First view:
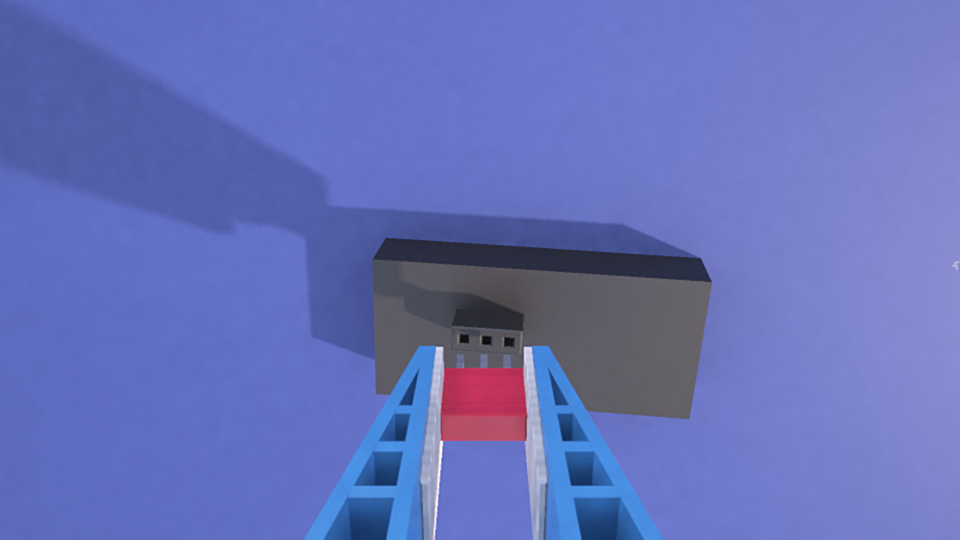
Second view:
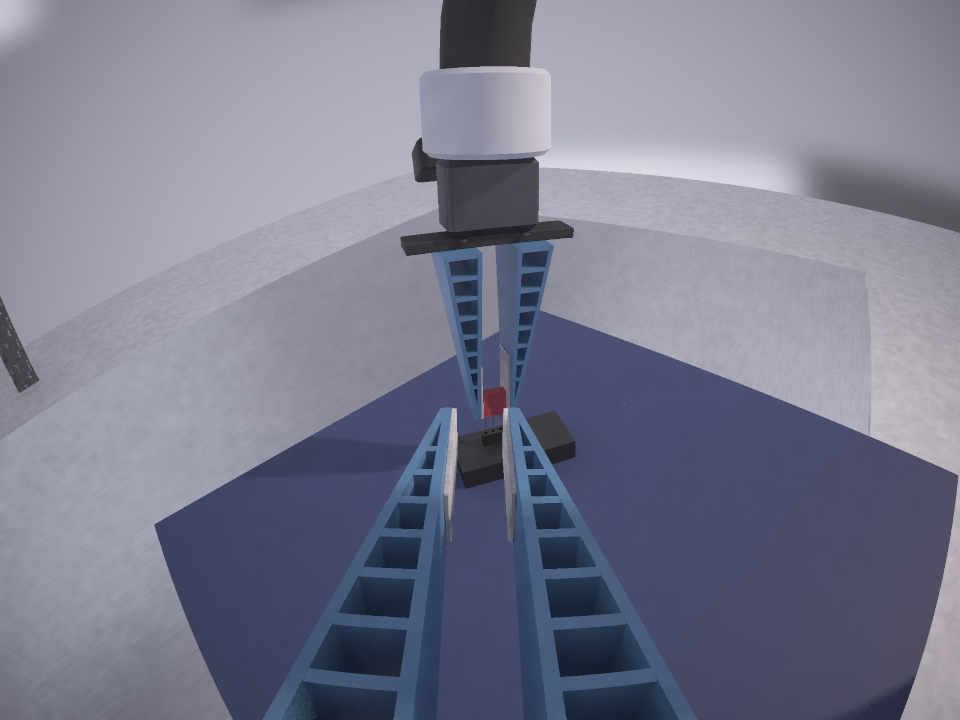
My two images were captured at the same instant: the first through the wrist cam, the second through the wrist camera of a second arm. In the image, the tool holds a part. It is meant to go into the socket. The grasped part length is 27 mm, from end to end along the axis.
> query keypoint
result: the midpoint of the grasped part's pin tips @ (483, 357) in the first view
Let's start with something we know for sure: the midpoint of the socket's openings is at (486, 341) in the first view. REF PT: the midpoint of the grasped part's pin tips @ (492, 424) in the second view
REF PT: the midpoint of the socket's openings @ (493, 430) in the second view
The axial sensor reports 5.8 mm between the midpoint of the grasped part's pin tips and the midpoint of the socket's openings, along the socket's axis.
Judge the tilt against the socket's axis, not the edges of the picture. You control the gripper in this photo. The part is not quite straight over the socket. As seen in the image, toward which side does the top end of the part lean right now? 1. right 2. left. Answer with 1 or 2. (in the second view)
1
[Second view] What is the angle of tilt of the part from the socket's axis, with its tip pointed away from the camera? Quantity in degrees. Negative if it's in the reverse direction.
-1
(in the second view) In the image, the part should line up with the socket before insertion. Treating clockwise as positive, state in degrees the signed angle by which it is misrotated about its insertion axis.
-2°
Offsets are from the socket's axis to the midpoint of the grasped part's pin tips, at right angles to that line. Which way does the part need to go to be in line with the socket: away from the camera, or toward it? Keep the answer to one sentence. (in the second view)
It needs to go away from the camera.
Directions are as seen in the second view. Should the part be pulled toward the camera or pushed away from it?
pushed
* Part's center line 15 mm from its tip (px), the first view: (483, 394)
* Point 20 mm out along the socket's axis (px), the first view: (477, 387)
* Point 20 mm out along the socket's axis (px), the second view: (490, 406)
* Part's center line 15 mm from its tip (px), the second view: (492, 406)
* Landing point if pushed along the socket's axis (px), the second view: (493, 431)
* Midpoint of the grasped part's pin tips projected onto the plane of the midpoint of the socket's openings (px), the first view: (486, 345)
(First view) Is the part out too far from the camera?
Yes
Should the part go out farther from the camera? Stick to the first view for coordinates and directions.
No
